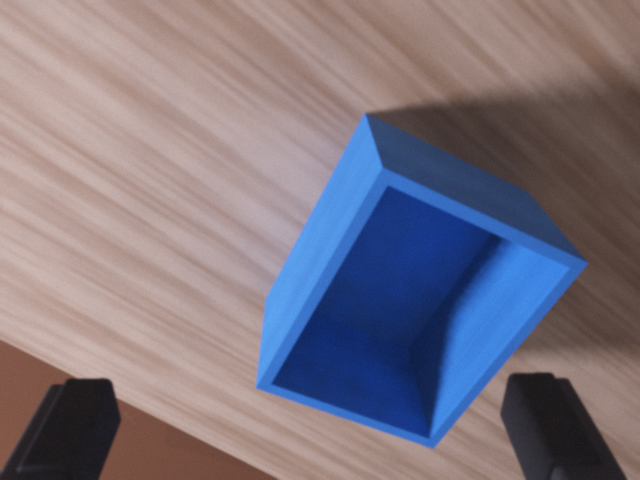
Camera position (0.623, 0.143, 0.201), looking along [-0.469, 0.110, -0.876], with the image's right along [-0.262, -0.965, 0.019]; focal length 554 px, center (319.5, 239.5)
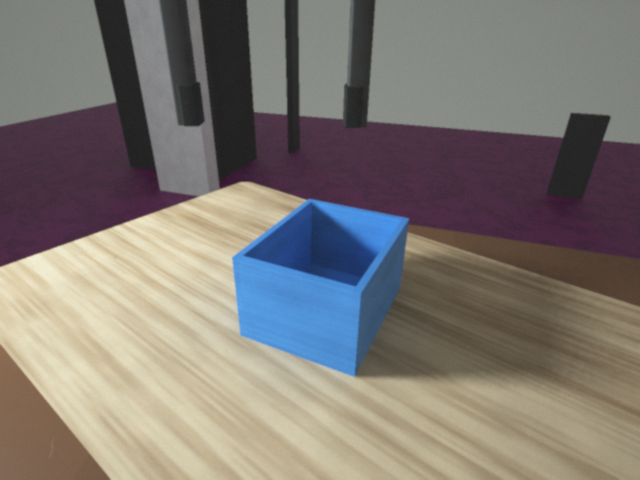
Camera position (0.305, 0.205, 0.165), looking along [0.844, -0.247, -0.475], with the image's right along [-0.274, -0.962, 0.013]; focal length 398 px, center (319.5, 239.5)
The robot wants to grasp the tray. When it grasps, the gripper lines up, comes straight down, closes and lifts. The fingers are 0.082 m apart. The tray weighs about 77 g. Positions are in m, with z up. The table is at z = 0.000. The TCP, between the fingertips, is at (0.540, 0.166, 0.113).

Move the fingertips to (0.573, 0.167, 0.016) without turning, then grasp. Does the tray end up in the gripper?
No

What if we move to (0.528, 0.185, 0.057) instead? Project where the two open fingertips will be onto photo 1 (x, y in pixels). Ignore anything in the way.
(133, 308) and (394, 305)

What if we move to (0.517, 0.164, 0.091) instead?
(186, 398) and (492, 394)
